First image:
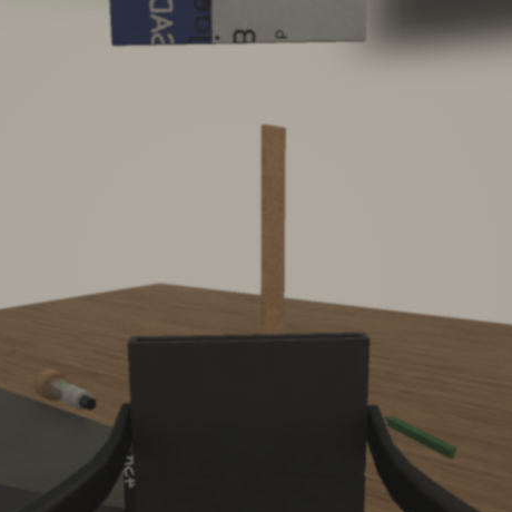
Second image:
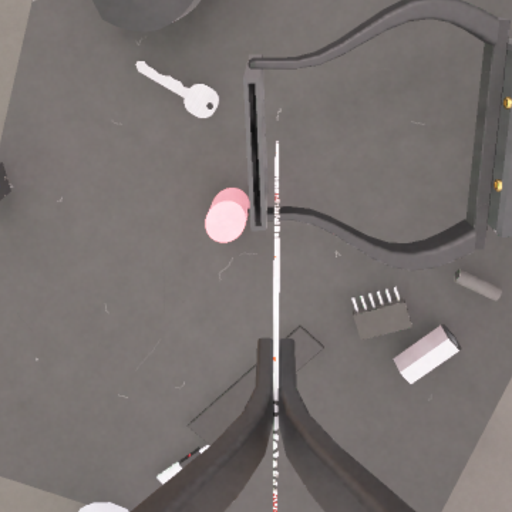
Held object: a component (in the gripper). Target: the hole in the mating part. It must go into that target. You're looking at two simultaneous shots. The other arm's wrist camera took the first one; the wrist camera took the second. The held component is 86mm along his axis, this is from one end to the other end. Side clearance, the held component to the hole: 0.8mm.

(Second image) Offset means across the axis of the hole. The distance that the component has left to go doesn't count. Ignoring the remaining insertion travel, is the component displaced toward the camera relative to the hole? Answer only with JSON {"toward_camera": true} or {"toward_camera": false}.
{"toward_camera": false}

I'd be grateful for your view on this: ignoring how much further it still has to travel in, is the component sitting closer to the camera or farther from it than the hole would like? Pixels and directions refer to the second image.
farther

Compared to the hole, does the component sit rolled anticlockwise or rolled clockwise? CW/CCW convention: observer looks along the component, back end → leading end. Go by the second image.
Clockwise

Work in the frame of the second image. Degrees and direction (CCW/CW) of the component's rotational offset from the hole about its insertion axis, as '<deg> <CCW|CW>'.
2 CW

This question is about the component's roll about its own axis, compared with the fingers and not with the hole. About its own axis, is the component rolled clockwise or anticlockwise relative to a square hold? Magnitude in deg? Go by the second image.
0 degrees
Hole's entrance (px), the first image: (248, 337)
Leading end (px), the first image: (238, 43)
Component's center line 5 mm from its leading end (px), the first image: (237, 18)
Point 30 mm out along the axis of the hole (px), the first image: (247, 216)
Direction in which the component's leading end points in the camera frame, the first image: [0.01, 0.98, 0.19]
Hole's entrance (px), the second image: (255, 157)
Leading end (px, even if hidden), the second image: (276, 231)
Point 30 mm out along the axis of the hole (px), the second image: (252, 183)
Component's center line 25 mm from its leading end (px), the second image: (276, 268)
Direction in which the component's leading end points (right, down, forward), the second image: [0.02, -0.32, 0.95]
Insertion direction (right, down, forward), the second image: [0.02, -0.32, 0.95]
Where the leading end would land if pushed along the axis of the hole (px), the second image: (277, 162)
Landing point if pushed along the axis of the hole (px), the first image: (241, 347)
